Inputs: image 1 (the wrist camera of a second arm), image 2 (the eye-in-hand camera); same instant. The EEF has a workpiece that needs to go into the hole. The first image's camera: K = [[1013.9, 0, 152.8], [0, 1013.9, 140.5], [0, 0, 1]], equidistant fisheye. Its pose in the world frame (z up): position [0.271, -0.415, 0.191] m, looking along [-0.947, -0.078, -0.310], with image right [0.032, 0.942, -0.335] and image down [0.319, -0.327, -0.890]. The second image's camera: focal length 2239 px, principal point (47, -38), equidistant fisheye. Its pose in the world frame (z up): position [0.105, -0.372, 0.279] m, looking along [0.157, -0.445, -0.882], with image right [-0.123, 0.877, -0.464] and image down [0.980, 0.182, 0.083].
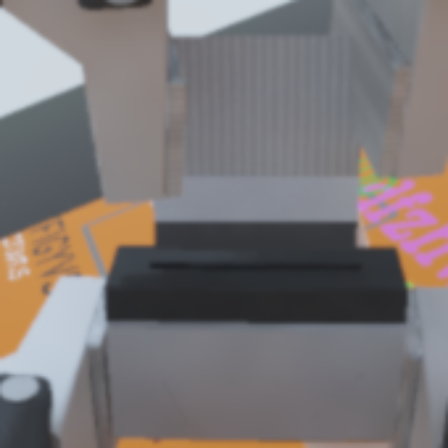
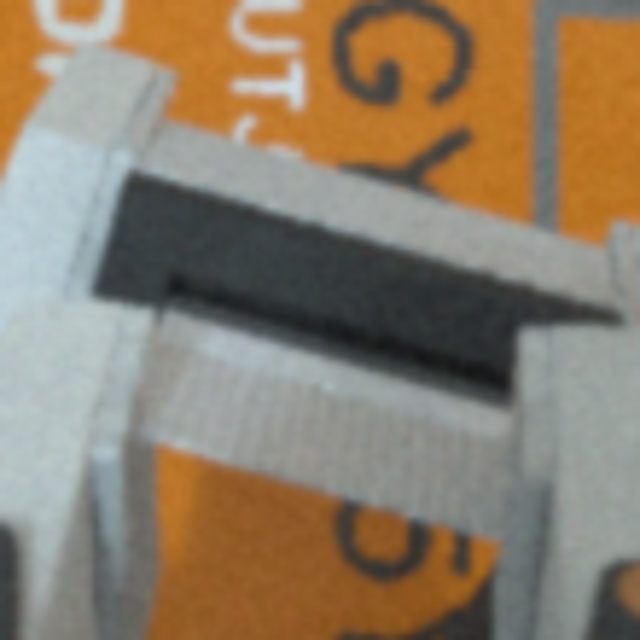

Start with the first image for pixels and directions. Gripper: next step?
It's lined up and straight, so push it straight in.
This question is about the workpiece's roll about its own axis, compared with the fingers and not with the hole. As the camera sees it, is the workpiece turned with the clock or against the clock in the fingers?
with
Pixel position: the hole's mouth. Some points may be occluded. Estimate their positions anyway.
(256, 265)
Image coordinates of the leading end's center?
(255, 249)
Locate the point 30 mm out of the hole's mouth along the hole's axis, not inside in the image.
(256, 36)
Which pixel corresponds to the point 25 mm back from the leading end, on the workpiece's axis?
(255, 58)
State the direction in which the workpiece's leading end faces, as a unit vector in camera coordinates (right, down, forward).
[0.03, 0.95, 0.31]
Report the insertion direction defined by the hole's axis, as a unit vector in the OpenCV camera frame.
[0.03, 0.95, 0.32]
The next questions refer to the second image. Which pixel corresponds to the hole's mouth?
(349, 339)
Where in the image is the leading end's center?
(346, 350)
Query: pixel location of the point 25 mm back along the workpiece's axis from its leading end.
(326, 472)
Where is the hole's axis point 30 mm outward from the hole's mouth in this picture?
(325, 489)
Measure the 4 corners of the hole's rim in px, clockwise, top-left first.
(172, 273), (532, 380), (525, 403), (166, 297)
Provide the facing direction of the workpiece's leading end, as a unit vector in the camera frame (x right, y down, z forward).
[0.18, -0.13, 0.98]
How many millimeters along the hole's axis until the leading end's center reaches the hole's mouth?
2 mm
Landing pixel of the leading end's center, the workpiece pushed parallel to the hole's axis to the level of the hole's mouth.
(347, 340)
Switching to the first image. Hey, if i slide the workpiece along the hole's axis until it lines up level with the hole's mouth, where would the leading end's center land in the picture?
(255, 266)
